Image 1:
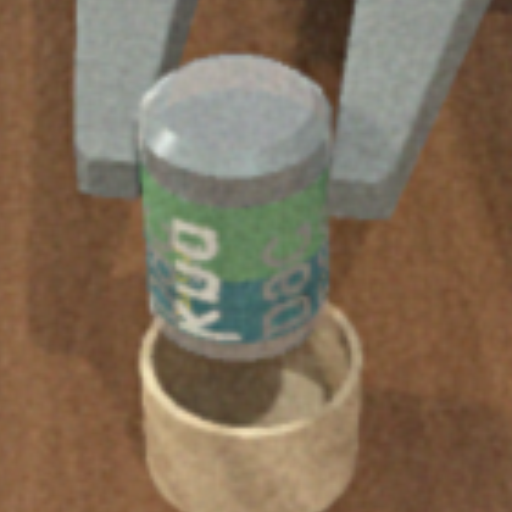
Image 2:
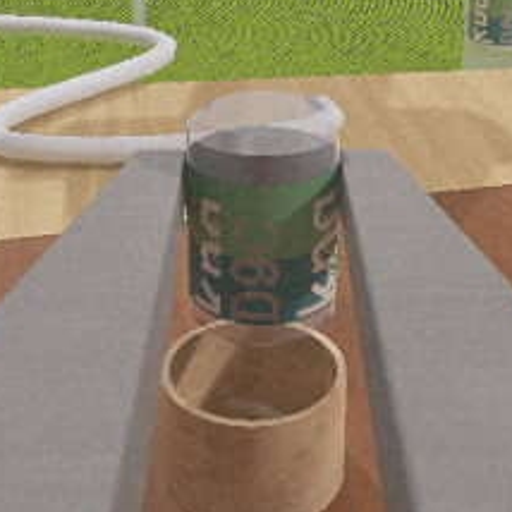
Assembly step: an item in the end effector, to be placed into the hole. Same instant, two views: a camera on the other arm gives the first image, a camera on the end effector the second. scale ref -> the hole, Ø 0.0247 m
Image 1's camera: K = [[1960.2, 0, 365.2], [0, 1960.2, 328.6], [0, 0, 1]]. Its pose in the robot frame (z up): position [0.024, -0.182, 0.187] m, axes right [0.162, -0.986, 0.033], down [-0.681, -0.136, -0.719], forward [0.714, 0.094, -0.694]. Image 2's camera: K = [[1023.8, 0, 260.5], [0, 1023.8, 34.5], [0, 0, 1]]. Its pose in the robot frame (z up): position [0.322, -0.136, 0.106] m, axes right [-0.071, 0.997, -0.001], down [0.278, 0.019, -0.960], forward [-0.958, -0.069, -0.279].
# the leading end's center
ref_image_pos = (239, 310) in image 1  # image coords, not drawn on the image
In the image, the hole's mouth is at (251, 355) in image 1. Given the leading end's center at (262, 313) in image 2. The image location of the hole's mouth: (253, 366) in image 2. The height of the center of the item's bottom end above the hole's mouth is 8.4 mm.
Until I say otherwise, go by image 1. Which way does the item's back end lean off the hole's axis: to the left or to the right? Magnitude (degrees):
0°
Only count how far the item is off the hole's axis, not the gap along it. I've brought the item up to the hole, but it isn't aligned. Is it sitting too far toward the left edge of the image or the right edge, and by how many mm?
The left edge, 1.4 mm
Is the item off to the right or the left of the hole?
It's off to the left.
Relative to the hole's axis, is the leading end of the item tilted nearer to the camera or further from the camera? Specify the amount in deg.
0°
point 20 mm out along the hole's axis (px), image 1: (250, 232)
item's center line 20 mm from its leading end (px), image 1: (236, 180)
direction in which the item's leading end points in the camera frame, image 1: [-0.03, 0.72, 0.69]
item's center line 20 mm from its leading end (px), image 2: (262, 186)
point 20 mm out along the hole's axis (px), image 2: (253, 243)
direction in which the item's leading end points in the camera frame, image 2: [0.00, 0.96, 0.28]
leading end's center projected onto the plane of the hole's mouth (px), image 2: (262, 363)
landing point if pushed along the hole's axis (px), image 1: (240, 359)
